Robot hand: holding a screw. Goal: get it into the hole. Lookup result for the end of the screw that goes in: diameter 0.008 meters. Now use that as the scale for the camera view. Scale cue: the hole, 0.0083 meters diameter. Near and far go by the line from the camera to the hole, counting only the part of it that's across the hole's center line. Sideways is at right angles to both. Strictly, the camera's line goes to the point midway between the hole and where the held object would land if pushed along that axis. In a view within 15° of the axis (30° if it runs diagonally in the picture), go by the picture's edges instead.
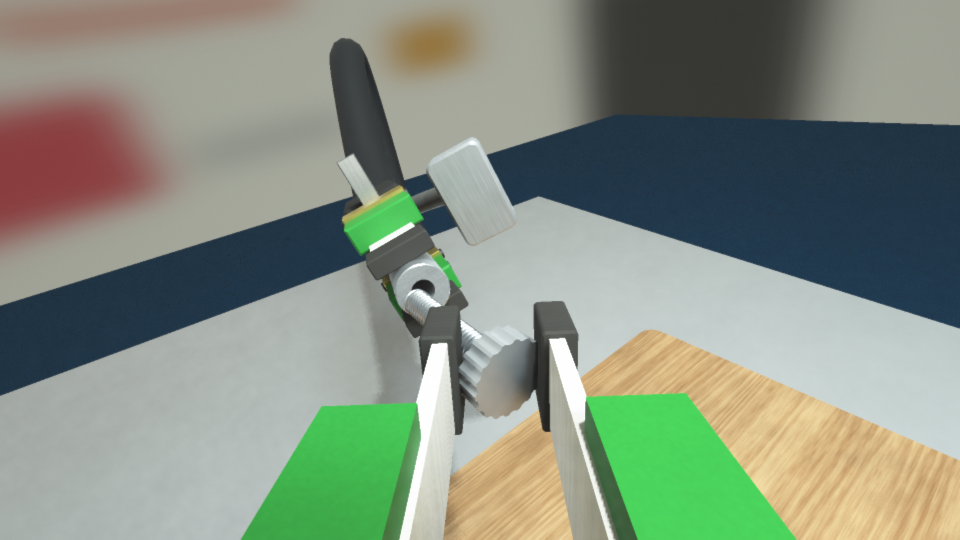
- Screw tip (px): (415, 301)
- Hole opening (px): (423, 290)
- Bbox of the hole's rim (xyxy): [411, 279, 435, 302]
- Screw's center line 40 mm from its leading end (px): (498, 368)
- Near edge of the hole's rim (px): (418, 280)
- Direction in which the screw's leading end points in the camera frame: [-0.58, -0.32, 0.75]
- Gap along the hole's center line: 21 mm
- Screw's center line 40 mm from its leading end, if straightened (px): (442, 361)
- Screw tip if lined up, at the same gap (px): (434, 310)
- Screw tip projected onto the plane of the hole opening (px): (407, 282)

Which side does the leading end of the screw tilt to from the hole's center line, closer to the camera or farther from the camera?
Closer

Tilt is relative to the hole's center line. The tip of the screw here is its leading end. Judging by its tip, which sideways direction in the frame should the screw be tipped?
Right

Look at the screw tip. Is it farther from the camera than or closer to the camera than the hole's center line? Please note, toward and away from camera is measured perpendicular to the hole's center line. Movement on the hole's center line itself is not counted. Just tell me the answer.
Closer

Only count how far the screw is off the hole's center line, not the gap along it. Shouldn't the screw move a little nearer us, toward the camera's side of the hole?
No

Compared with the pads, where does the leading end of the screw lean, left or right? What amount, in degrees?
Left, 36°
